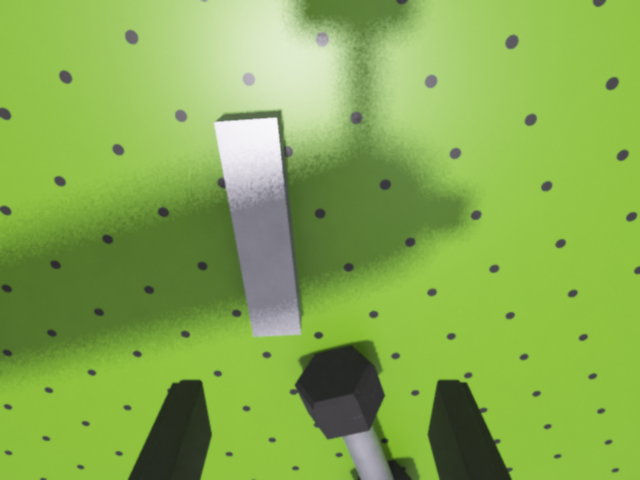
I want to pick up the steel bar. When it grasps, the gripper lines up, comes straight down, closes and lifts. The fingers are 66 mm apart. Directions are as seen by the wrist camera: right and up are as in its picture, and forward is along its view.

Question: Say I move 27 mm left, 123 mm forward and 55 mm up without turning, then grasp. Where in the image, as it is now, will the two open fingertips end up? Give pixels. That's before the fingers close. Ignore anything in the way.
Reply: (219, 231) and (330, 231)

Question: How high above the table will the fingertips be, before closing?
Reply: 6 mm

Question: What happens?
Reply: It's held firmly, and lifts cleanly.

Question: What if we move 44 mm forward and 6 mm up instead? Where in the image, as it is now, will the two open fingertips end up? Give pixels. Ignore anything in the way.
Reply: (237, 347) and (402, 347)

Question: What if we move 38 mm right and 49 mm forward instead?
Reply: (331, 359) and (490, 359)
